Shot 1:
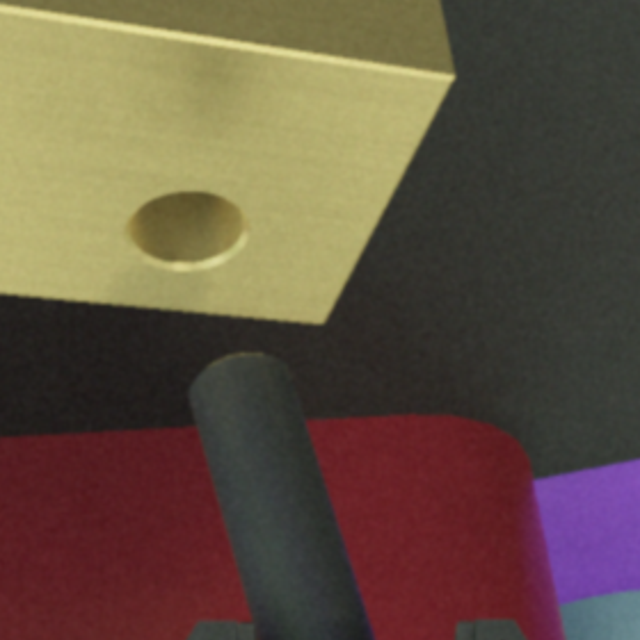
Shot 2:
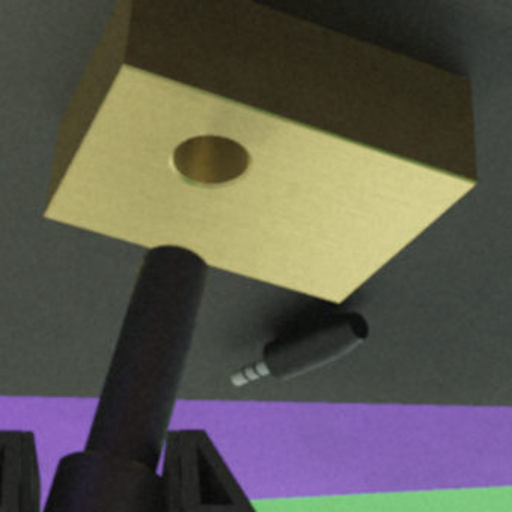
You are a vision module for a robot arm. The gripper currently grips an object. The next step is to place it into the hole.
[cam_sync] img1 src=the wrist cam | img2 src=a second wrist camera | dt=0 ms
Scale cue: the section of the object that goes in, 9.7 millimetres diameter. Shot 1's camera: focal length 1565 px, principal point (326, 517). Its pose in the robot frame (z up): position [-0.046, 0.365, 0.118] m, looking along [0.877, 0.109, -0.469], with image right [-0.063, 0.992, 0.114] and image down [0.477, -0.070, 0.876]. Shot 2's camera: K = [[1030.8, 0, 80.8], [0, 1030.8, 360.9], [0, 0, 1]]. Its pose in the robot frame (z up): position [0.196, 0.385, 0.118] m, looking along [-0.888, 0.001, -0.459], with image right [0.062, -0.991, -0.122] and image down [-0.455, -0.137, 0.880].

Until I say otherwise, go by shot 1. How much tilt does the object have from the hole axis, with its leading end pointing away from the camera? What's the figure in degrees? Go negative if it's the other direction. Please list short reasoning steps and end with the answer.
If it were straight, the object would be seen about 57° from end-on
It's seen about 57° from end-on
Its tail end leans 57 - 57 = 0°
Final answer: 0
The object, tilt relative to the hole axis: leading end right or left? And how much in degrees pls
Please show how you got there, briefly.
Leading end at (237, 379)
20 mm back along its center line: (293, 563)
If it were straight, that would be at (257, 570)
The difference has a component of 36.0 px right
At about 11.47 px/mm, that's 36.0 / 11.47 = 3.1 mm
Its tail end leans asin(3.1 / 20) = 9° that way, so its leading end points left
Final answer: Left, 9 deg
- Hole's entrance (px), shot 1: (187, 232)
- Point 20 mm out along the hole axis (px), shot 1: (202, 402)
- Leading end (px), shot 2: (177, 262)
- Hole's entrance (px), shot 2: (210, 162)
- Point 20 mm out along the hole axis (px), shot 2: (201, 277)
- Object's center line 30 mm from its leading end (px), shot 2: (121, 454)
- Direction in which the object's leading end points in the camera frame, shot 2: [0.28, -0.86, 0.44]
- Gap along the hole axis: 17.9 mm
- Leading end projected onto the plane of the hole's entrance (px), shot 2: (187, 160)
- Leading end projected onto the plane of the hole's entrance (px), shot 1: (221, 228)
